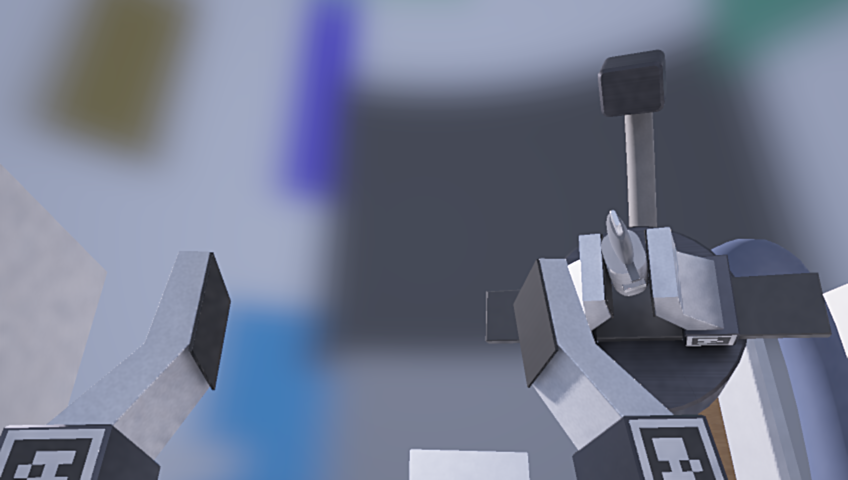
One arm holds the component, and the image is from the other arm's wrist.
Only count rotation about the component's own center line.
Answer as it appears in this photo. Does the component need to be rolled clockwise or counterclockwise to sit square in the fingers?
clockwise
